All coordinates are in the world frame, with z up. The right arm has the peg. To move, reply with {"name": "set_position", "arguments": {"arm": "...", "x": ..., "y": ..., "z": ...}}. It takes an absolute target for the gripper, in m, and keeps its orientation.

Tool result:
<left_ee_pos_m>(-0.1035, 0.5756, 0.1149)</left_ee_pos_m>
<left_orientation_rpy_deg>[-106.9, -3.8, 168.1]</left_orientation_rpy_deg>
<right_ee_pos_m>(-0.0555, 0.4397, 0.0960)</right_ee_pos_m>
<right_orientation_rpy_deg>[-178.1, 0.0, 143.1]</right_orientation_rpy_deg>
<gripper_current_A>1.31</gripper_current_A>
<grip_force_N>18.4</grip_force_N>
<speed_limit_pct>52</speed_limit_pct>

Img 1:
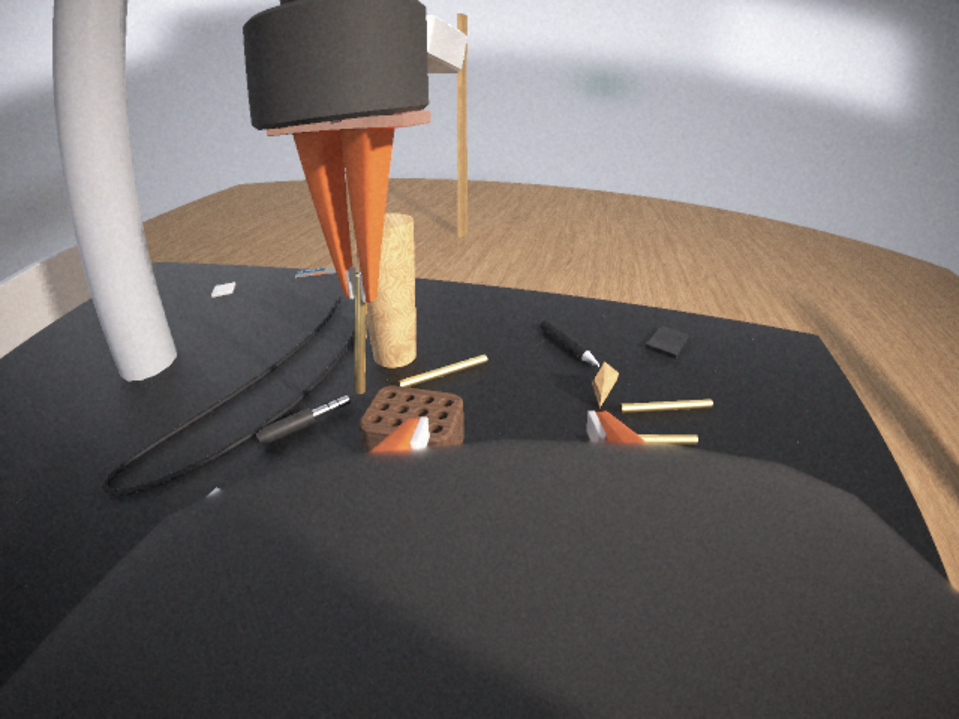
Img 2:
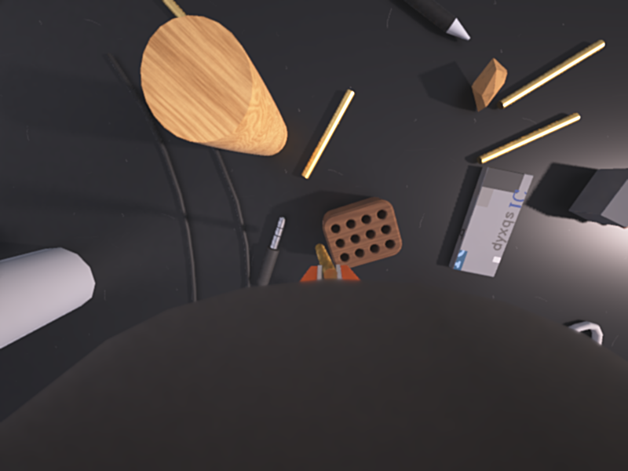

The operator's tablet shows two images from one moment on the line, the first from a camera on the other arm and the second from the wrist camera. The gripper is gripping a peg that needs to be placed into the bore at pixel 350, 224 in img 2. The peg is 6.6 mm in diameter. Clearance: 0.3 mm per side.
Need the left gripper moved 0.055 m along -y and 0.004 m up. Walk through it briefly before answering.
Now at (-0.1035, 0.5756, 0.1149)
Move by (0.0000, -0.0550, 0.0040)
x: -0.1035 + 0.0000 = -0.1035
y: 0.5756 - 0.0550 = 0.5206
z: 0.1149 + 0.0040 = 0.1189
So: {"name": "set_position", "arguments": {"arm": "left", "x": -0.1035, "y": 0.5206, "z": 0.1189}}
